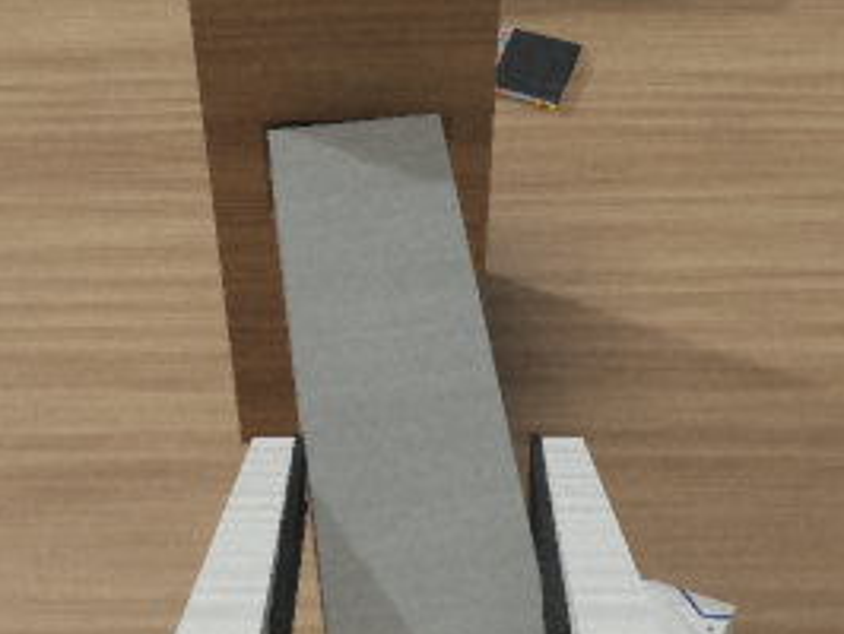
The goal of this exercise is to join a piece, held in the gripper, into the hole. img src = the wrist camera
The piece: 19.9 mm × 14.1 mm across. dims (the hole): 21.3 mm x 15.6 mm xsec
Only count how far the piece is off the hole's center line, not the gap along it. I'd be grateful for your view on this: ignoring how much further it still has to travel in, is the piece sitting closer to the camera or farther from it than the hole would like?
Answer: closer
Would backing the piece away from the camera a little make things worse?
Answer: No
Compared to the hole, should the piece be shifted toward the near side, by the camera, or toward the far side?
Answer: Toward the far side, 5.6 mm.
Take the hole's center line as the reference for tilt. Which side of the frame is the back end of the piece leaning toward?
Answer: Right
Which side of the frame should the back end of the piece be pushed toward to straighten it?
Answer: Left
